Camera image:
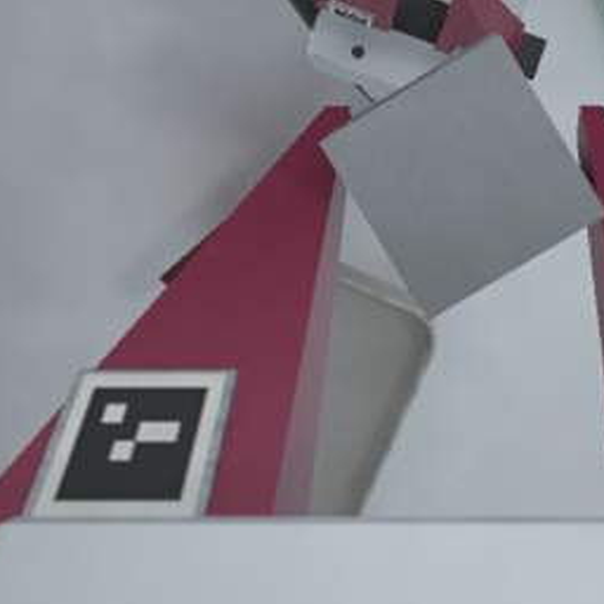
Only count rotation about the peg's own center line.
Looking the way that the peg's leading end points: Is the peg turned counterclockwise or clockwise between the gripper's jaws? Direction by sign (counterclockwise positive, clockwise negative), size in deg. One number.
31.0
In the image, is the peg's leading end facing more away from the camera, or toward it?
Away
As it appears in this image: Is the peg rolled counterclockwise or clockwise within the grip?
Counterclockwise
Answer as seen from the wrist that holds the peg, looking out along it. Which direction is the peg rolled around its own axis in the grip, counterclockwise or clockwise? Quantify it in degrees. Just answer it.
Counterclockwise, 31.0 degrees
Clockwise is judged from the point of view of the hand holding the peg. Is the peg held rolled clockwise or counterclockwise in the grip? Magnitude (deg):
Counterclockwise, 31.0 degrees
